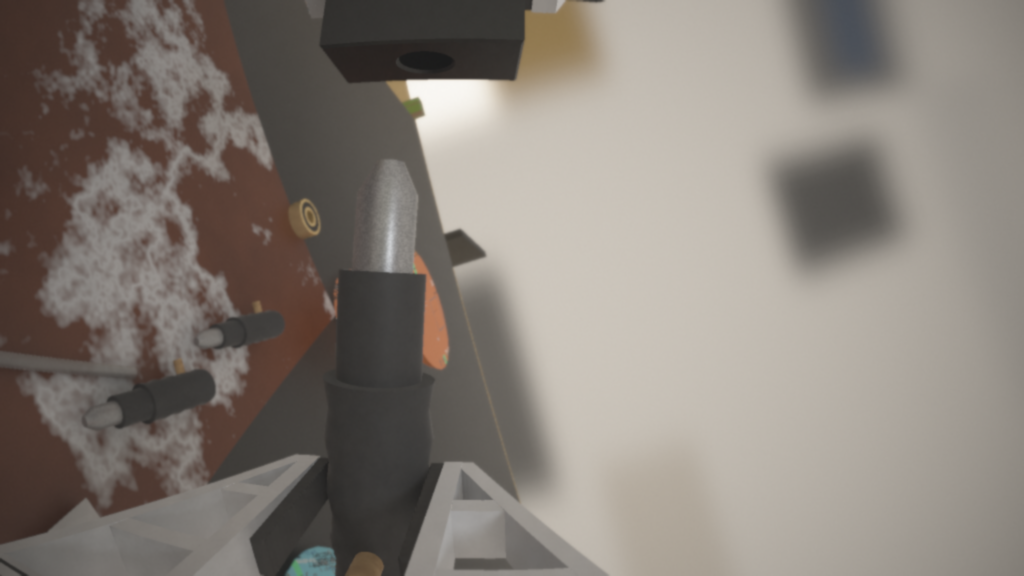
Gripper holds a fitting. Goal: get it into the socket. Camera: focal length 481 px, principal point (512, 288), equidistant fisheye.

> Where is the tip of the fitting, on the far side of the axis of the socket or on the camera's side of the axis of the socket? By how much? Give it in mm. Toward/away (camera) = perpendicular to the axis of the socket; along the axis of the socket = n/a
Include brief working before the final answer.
Leading end at (390, 162), socket at (425, 63)
Gap along the axis ≈ 19.4 mm
Pushed straight in, it lands at (397, 43)
Its miss has a component of 19.0 px towards the camera
Scale that way ≈ 2.41 px/mm
Offset = 19.0 / 2.41 = 7.9 mm
Answer: camera's side, 7.9 mm
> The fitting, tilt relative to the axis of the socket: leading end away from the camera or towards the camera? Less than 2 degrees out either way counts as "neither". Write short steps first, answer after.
If it were straight, the fitting would be seen about 79° from end-on
It's seen about 78° from end-on
Its back end leans 79 - 78 = 1° towards the camera, so its leading end points away from the camera
Answer: neither
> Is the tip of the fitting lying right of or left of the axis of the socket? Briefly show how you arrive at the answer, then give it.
Leading end at (390, 162), socket at (425, 63)
Gap along the axis ≈ 19.4 mm
Pushed straight in, it lands at (397, 43)
Its miss has a component of 29.1 px left
Scale that way ≈ 6.1 px/mm
Offset = 29.1 / 6.1 = 4.8 mm
Answer: left
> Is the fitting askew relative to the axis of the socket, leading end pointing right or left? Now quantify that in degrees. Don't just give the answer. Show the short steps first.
Leading end at (390, 162)
50 mm back along its center line: (379, 488)
If it were straight, that would be at (397, 485)
The difference has a component of 17.5 px left
At about 6.25 px/mm, that's 17.5 / 6.25 = 2.8 mm
Its back end leans asin(2.8 / 50) = 3° that way, so its leading end points right
Answer: right, 3 degrees
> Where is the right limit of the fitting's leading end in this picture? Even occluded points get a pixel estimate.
(404, 163)
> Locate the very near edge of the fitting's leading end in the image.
(390, 159)
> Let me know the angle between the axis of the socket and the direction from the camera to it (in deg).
67 degrees
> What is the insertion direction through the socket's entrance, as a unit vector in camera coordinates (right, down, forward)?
[0.01, -1.00, -0.06]
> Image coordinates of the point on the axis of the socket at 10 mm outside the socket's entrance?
(422, 117)
